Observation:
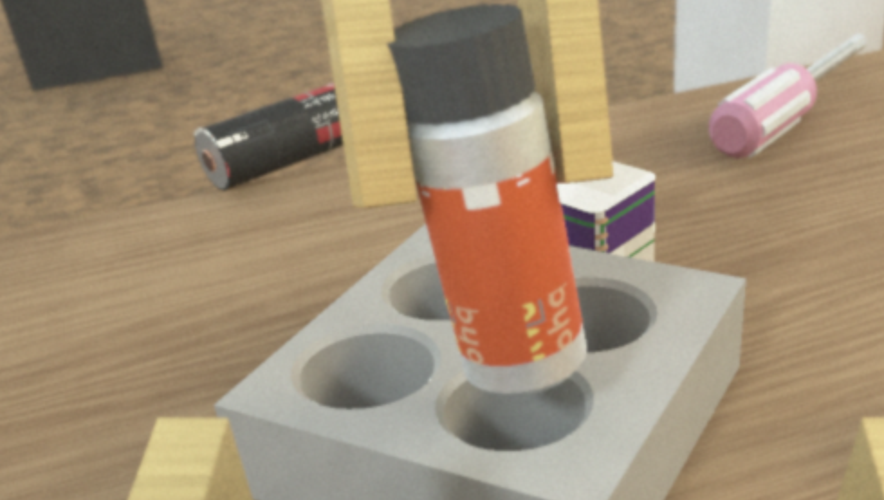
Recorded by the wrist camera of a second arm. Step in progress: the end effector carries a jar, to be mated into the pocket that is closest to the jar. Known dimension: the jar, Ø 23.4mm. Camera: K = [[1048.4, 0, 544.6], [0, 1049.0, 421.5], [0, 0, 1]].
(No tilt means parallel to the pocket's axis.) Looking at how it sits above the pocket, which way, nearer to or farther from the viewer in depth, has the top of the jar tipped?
Away from the viewer
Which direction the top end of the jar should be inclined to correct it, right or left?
It should be inclined to the right.
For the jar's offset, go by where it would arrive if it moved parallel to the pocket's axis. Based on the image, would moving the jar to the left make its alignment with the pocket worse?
No
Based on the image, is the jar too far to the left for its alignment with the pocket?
No
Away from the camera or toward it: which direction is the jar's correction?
Away from the camera.
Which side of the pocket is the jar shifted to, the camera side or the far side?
The camera side, 3.4 mm.
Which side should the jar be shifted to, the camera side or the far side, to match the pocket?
The far side, 3.4 mm.
